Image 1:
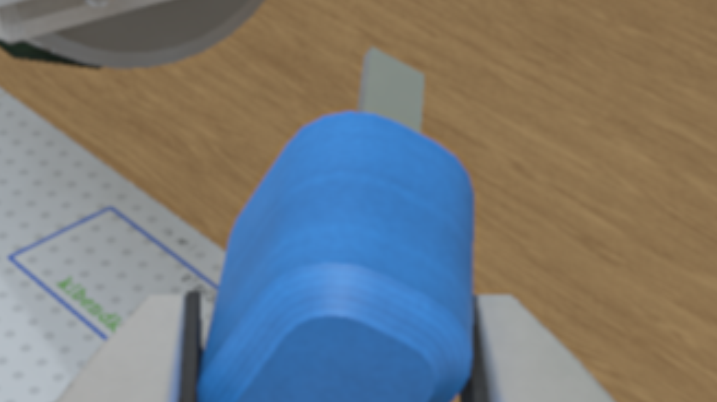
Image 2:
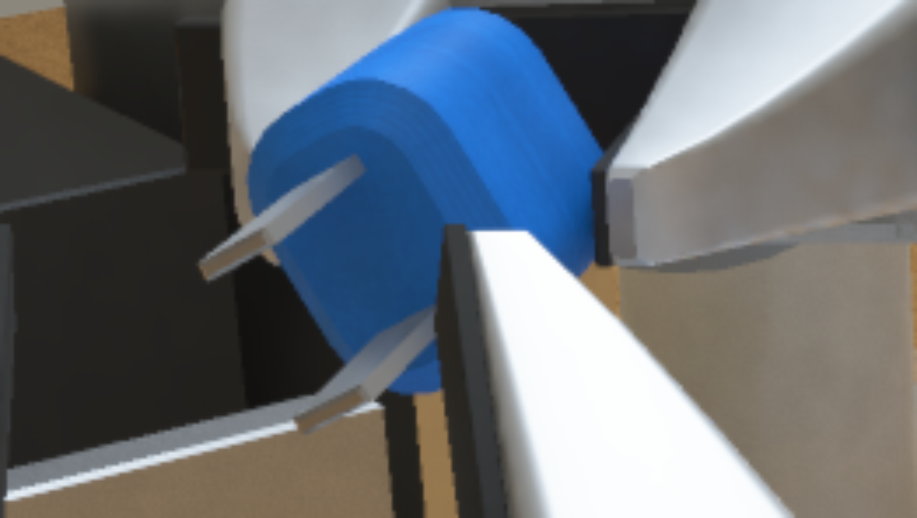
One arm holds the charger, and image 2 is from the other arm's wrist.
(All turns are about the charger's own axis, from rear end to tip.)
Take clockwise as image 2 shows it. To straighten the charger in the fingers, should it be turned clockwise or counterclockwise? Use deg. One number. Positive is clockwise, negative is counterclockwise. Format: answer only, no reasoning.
28
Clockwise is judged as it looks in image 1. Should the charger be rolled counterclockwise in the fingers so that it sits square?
Yes
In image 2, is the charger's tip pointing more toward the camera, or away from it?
Toward
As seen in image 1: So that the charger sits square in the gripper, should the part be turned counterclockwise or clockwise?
Counterclockwise
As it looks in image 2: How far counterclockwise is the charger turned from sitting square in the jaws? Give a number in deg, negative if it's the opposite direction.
28
